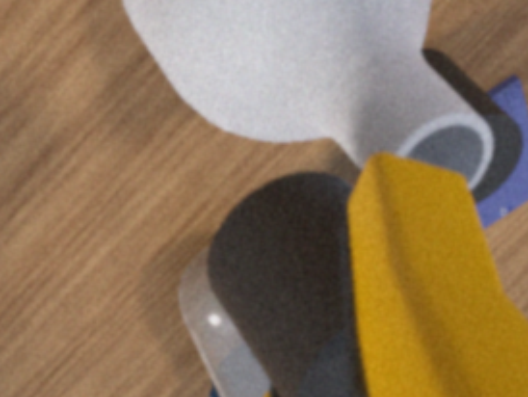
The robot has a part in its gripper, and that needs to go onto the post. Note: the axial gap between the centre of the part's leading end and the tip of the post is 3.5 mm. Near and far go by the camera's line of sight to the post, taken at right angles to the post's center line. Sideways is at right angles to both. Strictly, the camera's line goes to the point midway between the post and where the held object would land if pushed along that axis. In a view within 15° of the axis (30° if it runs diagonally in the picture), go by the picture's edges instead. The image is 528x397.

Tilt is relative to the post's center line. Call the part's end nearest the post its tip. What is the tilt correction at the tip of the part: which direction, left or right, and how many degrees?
Right, 3°
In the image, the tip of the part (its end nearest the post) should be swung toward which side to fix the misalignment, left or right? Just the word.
right
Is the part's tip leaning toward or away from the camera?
It's leaning away from the camera.
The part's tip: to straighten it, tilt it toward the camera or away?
Toward, by 3°.
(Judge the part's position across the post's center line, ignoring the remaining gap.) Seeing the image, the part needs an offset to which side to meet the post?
The right
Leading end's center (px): (286, 246)
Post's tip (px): (440, 168)
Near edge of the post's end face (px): (417, 132)
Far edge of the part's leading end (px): (327, 289)
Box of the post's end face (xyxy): [385, 114, 493, 217]
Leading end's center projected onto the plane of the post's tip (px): (276, 231)
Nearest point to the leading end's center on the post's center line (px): (452, 181)
